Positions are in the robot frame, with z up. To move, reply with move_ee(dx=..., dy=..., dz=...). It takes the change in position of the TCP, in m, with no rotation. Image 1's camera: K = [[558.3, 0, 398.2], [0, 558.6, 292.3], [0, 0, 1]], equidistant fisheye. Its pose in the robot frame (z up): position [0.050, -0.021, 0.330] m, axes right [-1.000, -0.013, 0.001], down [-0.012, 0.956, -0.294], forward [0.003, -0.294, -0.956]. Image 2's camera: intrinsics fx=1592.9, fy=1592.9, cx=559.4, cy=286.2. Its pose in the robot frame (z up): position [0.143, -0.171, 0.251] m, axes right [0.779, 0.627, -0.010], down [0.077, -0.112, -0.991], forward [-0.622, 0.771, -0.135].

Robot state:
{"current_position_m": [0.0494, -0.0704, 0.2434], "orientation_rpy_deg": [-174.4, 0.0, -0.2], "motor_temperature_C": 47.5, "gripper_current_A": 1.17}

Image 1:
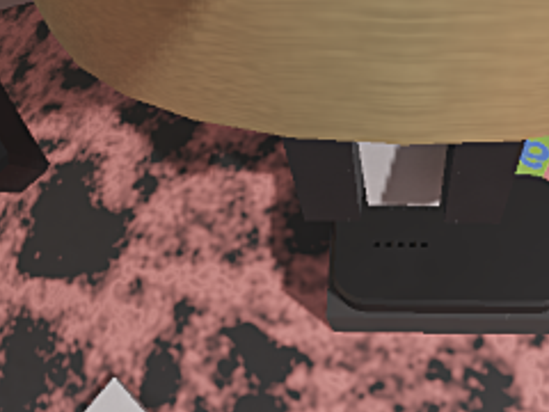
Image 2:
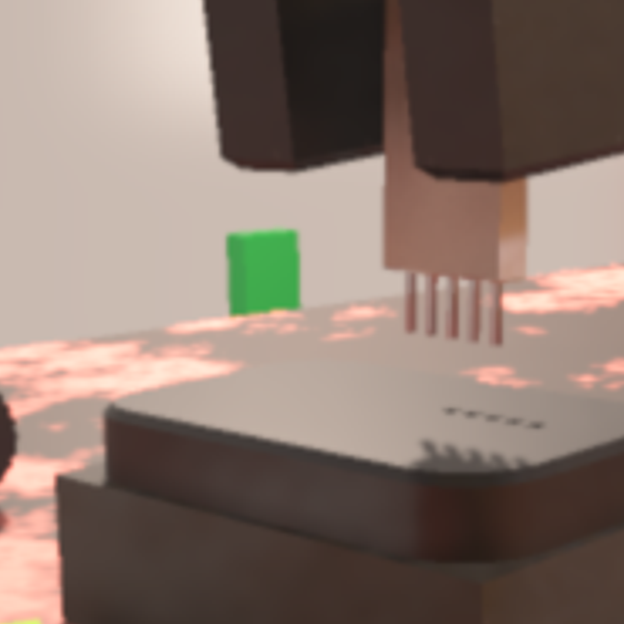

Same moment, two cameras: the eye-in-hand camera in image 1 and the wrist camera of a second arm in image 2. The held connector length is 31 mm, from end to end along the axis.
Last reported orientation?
[-174.4, 0.0, -0.2]
